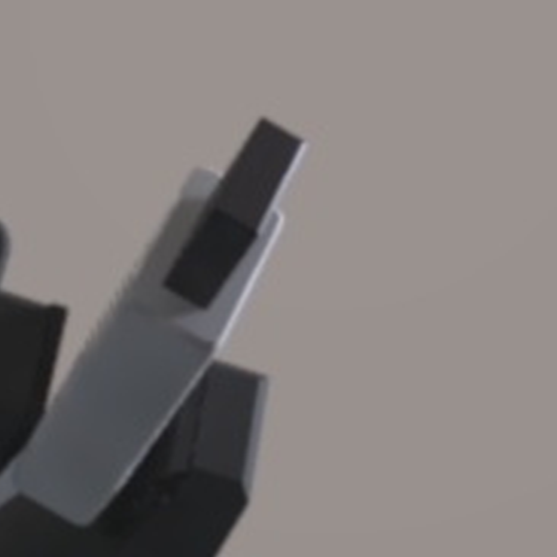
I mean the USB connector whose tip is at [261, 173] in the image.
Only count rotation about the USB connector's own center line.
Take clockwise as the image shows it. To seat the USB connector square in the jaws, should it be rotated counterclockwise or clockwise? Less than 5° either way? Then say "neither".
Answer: Counterclockwise
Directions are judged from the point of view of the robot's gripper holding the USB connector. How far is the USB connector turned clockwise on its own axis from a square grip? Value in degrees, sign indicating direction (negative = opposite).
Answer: -17
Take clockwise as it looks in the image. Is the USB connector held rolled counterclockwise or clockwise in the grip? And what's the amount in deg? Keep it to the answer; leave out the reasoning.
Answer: Clockwise, 17°
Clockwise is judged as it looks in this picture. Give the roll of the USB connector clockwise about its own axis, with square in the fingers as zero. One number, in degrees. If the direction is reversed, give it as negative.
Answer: 17
